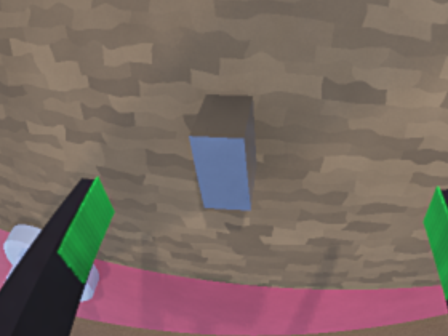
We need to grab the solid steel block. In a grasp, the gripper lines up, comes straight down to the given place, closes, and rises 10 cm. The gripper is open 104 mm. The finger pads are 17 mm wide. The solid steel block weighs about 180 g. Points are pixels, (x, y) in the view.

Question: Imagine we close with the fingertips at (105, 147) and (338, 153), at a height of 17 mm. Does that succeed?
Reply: Yes.
